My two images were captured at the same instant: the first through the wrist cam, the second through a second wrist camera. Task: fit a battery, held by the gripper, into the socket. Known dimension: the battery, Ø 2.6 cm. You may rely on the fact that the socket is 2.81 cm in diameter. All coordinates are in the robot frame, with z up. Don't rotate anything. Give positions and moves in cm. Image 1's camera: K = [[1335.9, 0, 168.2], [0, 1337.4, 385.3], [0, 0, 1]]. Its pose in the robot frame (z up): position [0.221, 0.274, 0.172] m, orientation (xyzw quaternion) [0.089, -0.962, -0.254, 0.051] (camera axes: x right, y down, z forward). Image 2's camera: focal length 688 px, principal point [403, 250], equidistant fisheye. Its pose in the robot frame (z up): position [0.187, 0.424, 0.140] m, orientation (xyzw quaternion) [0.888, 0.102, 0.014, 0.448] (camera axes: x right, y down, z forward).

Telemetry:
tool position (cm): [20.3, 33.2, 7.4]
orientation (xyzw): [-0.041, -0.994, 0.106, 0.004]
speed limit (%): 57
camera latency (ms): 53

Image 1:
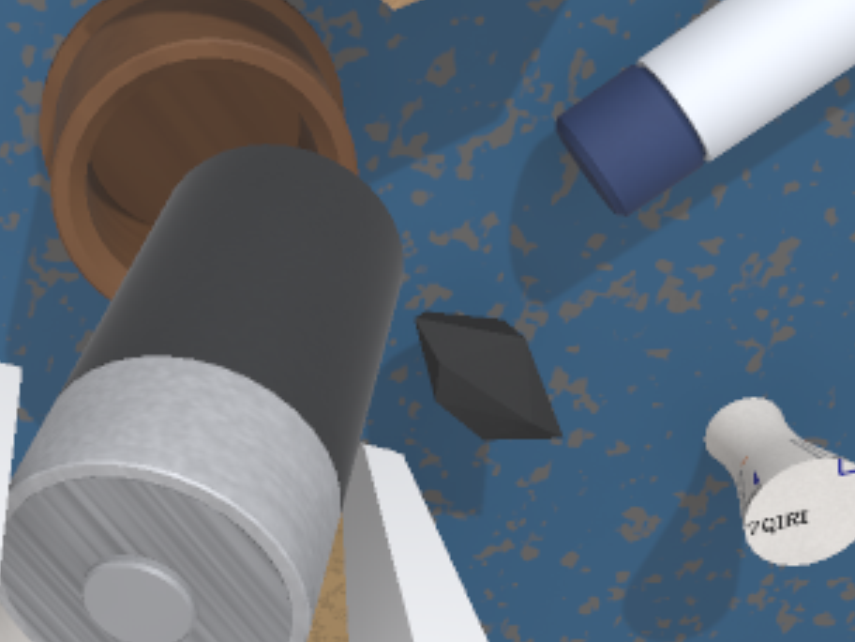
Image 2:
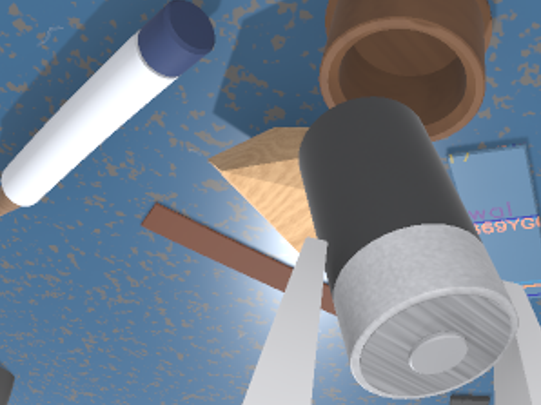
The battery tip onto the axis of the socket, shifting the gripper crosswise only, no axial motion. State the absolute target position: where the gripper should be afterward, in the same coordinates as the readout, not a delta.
[20.9, 33.4, 7.4]
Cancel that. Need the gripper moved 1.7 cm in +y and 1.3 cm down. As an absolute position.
[20.3, 34.9, 6.1]
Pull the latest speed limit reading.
57%
